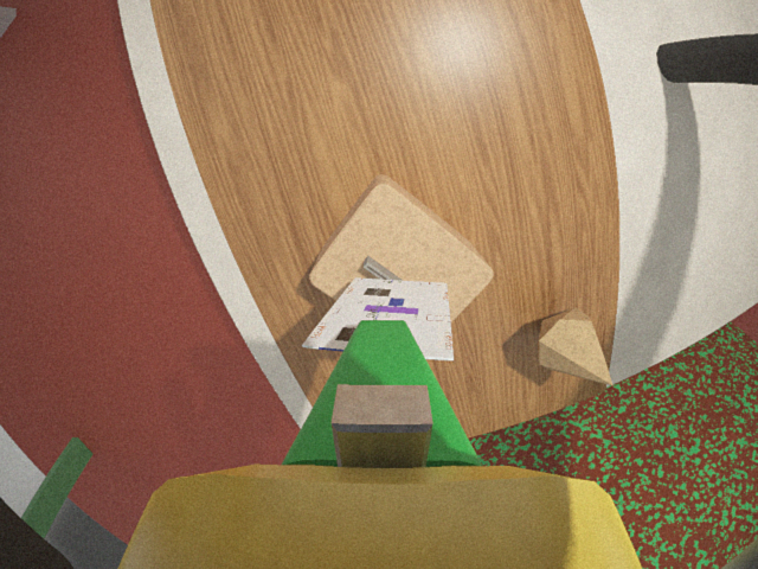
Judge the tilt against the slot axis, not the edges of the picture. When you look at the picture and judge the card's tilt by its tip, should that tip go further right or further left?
The tip should go further left.

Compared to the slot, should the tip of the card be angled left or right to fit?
Left.

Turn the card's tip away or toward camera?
toward

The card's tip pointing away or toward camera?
away

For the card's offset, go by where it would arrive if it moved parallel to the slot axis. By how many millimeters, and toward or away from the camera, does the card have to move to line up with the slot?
9 mm away from the camera.

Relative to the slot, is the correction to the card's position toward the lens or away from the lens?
Away from the lens

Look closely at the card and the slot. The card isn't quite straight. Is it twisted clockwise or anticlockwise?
anticlockwise

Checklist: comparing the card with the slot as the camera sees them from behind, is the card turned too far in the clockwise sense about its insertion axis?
No

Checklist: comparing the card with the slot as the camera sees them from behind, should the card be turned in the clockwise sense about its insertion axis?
Yes
